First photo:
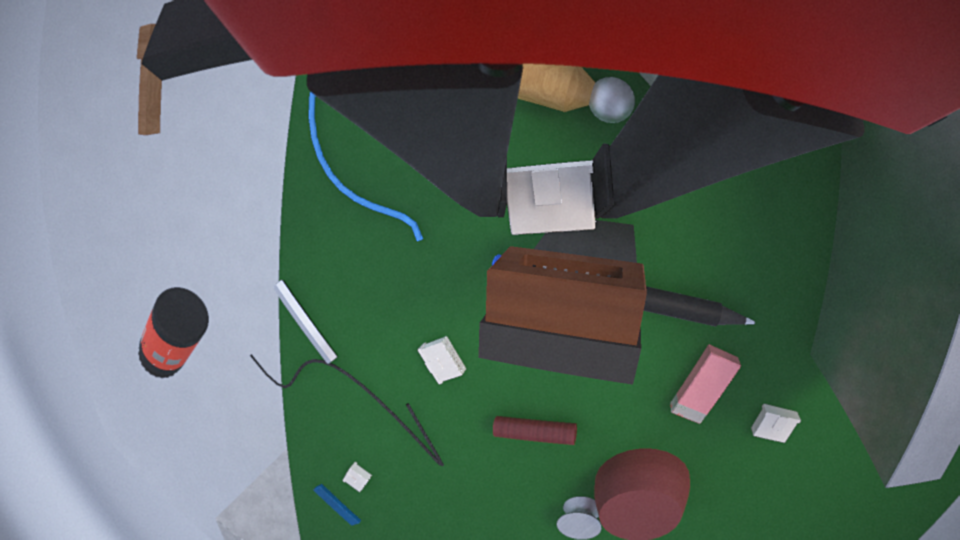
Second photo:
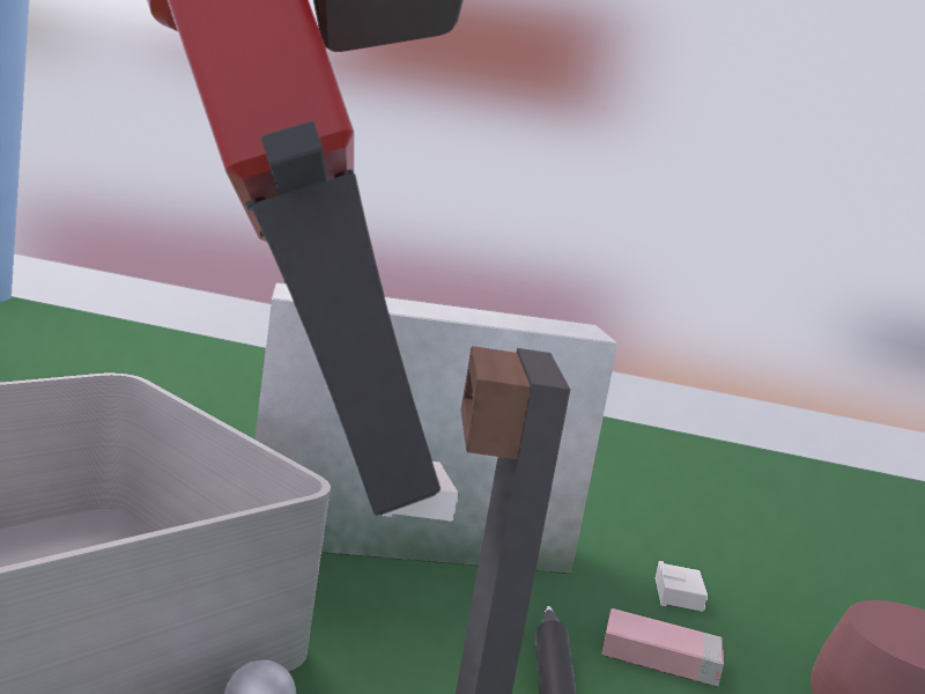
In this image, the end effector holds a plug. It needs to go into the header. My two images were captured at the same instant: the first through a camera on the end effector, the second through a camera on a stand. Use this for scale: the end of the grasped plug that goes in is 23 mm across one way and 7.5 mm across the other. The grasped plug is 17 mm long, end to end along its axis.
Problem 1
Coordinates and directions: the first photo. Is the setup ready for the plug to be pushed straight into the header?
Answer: Not yet. Tilt the plug's rear end 10.2 degrees right and 2.6 degrees away from the camera, pivoting on its leading end. Twist it 3.1 degrees clockwise, as seen from its rear end. Shift the plug 0.51 cm right and 2.39 cm towards the camera. Then guide it straight in.

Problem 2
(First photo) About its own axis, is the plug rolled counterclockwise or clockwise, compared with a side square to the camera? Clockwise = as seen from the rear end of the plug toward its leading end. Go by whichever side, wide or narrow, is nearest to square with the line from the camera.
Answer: Clockwise

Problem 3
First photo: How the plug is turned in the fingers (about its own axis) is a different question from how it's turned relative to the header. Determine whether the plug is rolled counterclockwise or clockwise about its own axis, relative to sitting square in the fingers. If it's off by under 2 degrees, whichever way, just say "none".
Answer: Clockwise

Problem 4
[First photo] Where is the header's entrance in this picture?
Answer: [571, 265]

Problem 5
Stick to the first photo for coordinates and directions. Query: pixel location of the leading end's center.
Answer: [553, 228]

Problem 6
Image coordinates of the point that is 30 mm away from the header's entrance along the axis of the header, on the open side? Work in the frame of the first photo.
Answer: [582, 130]

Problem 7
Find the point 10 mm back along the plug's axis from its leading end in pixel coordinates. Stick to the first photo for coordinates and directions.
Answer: [549, 193]

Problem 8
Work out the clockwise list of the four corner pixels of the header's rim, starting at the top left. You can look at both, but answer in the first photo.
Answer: [524, 254], [622, 267], [622, 279], [516, 264]

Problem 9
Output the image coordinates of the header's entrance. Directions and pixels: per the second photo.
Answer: [468, 395]

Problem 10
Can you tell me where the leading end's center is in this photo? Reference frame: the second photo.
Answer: [446, 490]

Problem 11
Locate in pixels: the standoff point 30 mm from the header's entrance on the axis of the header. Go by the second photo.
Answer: [351, 378]

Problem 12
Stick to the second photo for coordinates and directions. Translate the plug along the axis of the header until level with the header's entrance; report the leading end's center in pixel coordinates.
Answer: [455, 491]

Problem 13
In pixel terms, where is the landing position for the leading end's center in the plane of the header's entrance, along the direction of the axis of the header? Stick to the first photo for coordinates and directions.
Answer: [553, 236]
